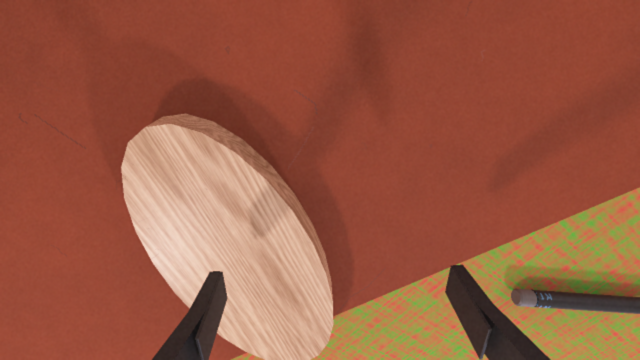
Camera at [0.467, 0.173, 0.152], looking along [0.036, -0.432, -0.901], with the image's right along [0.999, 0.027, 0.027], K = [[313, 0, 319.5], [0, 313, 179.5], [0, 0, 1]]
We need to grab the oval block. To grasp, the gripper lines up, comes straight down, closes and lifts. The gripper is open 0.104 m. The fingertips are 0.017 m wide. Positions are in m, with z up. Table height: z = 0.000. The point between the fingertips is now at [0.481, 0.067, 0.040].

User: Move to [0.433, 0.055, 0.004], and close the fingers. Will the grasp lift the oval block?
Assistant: Yes
